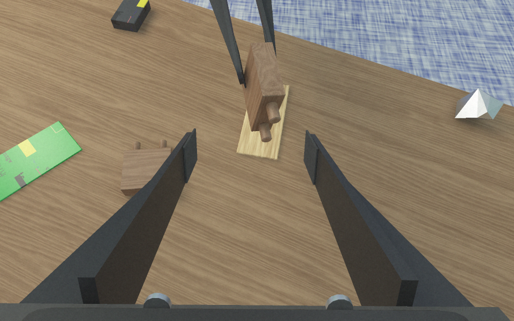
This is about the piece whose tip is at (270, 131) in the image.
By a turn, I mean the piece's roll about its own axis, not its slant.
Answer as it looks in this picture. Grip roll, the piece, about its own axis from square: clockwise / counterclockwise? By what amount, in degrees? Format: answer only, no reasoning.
18° clockwise

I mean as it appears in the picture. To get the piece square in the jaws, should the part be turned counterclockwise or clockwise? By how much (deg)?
18° counterclockwise
